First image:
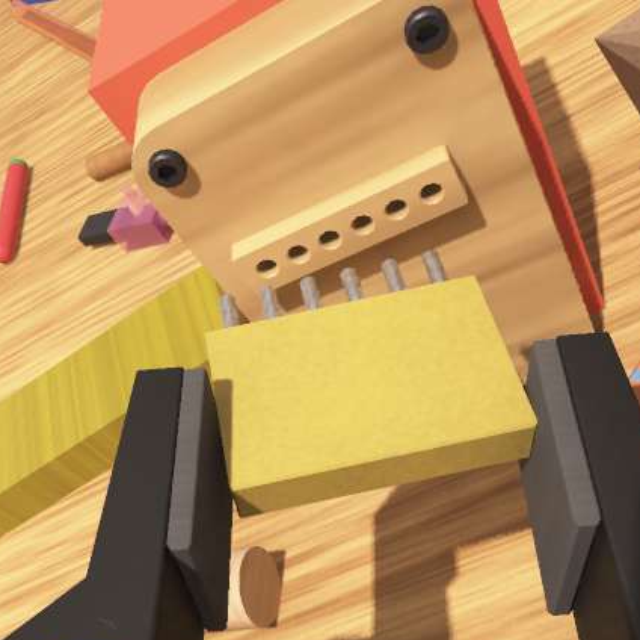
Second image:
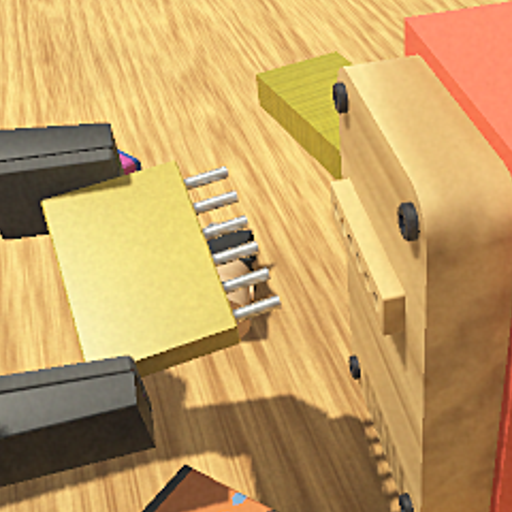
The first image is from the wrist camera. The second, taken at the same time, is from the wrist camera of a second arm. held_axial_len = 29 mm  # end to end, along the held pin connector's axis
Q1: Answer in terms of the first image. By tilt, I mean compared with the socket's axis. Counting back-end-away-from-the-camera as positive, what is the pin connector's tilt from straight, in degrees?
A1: 2 degrees

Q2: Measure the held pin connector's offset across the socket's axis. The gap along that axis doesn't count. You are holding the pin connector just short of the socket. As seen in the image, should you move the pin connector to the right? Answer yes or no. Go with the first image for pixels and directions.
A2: Yes

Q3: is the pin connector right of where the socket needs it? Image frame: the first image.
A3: no

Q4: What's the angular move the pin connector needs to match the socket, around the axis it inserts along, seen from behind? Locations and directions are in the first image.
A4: 22 degrees counterclockwise

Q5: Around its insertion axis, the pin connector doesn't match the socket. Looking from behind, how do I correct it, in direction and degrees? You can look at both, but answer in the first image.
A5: Counter-clockwise by 22°

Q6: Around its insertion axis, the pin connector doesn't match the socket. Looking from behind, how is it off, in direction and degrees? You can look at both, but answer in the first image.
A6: Clockwise by 22°

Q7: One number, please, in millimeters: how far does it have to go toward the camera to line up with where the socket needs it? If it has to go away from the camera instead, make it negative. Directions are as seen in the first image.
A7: -7.0 mm

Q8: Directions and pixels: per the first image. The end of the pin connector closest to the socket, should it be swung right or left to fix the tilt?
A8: It should be swung right.
